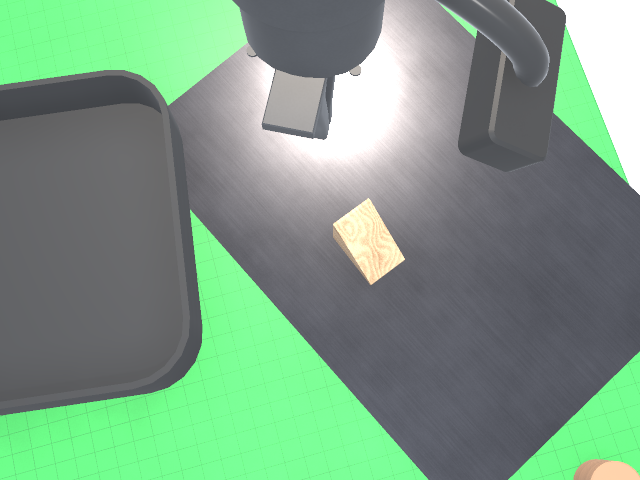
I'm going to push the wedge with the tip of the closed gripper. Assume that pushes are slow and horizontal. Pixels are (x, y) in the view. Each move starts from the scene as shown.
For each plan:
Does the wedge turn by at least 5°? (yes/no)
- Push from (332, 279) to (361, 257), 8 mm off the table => yes
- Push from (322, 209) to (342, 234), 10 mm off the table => yes
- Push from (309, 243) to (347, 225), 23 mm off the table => yes
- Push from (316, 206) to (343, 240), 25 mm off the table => yes
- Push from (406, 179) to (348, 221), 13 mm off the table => yes
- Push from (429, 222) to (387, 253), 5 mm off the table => yes
